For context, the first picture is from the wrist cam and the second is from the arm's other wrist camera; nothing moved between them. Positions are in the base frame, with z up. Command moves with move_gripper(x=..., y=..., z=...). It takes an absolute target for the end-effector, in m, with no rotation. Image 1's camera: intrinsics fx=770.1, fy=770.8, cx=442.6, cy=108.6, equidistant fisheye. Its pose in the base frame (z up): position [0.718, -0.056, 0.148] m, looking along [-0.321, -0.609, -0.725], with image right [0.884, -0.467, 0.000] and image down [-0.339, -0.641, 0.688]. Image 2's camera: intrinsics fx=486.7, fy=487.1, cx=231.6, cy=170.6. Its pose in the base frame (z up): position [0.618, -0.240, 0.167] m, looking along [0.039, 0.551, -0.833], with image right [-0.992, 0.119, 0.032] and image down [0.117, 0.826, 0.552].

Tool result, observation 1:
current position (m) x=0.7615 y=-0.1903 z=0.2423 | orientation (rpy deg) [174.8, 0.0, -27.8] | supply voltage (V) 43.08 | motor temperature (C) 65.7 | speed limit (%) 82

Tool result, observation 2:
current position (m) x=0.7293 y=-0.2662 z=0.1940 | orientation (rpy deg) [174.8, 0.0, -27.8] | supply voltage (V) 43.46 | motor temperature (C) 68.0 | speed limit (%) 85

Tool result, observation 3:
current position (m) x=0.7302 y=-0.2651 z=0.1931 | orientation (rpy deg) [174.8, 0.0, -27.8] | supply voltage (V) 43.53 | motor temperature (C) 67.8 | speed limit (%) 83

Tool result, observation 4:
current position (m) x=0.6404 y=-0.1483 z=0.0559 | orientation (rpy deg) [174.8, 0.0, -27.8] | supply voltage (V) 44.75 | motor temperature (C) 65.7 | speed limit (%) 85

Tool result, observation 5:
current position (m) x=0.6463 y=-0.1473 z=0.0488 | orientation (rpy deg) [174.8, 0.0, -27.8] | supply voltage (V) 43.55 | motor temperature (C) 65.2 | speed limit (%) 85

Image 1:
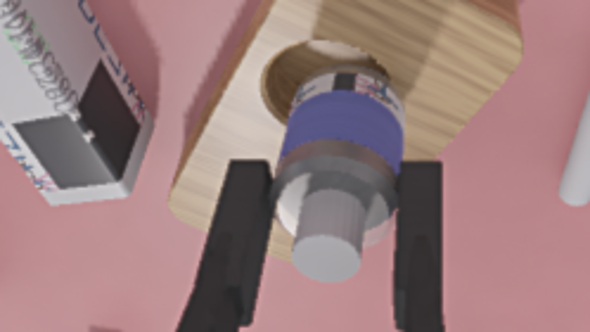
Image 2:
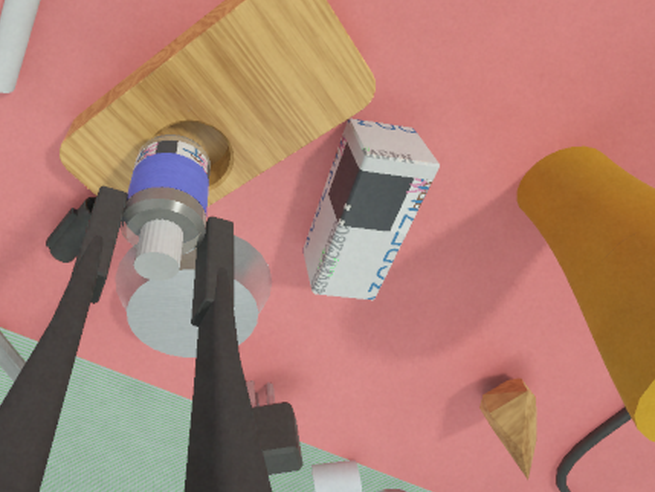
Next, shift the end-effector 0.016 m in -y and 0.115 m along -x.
move_gripper(x=0.5313, y=-0.1633, z=0.0488)
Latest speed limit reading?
85%
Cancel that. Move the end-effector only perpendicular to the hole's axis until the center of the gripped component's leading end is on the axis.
move_gripper(x=0.6412, y=-0.1444, z=0.0488)
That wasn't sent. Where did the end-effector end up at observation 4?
x=0.6404 y=-0.1483 z=0.0559
